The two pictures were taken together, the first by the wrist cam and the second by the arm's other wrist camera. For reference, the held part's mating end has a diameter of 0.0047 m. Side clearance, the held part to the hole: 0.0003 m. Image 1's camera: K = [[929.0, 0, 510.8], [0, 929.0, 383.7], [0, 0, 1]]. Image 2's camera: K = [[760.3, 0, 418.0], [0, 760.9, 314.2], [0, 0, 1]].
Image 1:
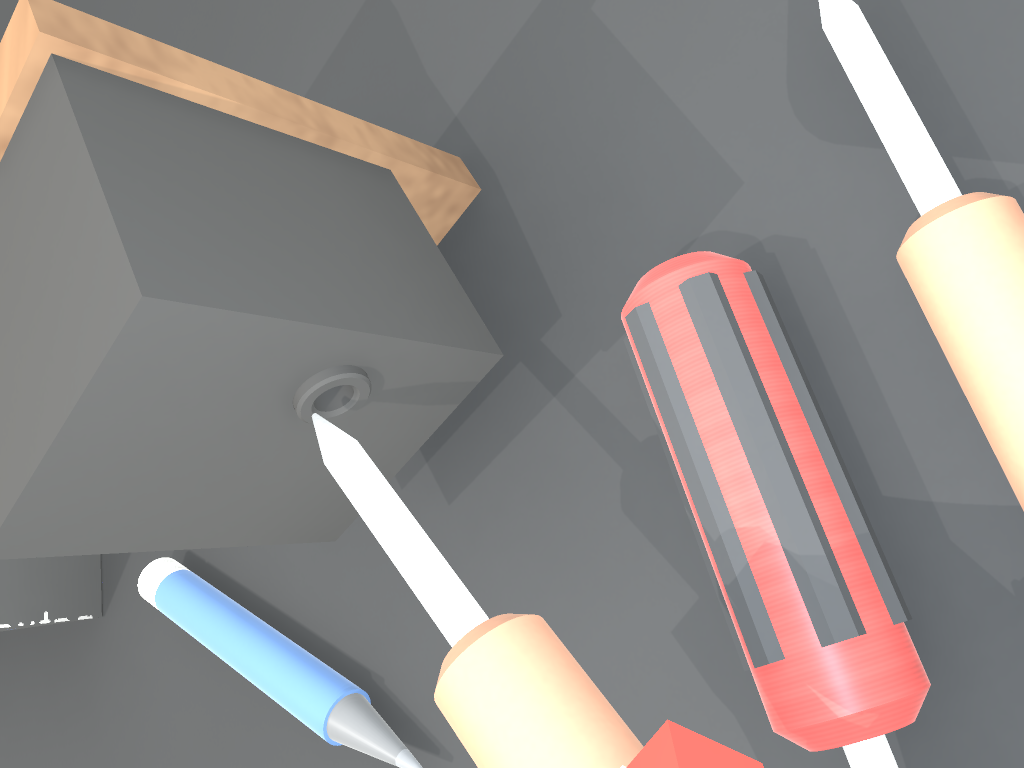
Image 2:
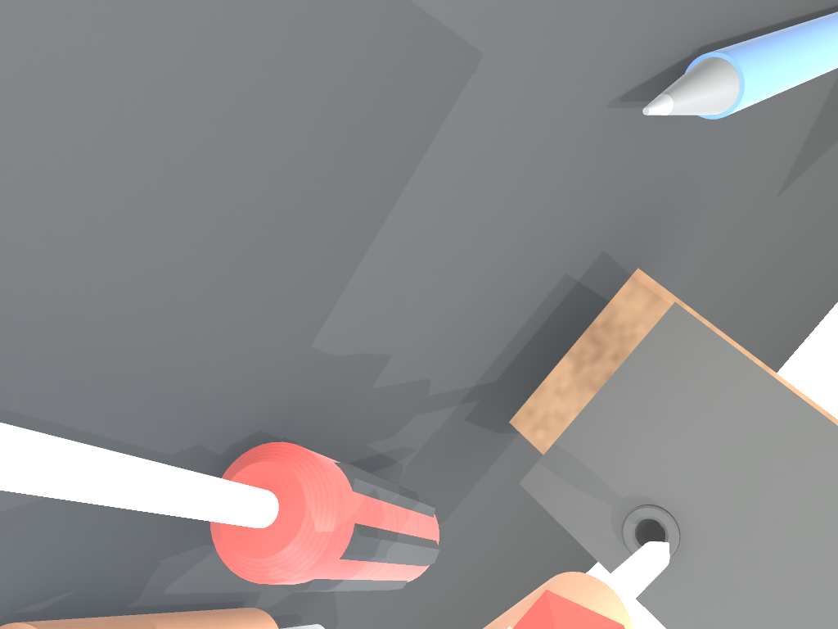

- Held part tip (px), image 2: (667, 544)
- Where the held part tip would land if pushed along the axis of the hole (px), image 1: (310, 406)
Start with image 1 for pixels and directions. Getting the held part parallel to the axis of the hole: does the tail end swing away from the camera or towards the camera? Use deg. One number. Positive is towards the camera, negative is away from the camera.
-7.0
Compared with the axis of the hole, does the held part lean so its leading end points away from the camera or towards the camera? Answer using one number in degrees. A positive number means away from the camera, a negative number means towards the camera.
+7.0
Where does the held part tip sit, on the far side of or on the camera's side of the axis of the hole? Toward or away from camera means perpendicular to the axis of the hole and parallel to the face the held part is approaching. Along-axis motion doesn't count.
Camera's side
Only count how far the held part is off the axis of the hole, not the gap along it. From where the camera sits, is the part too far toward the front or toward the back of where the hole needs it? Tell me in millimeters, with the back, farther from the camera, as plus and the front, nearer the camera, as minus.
-1 mm
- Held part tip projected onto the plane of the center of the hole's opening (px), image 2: (668, 543)
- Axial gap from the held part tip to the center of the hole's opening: 1 mm
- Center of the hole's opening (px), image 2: (649, 534)
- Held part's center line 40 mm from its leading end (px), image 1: (499, 672)
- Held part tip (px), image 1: (314, 415)
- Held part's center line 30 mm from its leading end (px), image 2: (605, 602)
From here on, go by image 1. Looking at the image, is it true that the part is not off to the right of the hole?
Yes
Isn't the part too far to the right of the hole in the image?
No
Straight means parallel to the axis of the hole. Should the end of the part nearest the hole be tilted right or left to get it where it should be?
right
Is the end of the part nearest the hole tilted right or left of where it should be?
left
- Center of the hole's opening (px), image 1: (335, 401)
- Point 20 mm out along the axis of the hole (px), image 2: (627, 551)
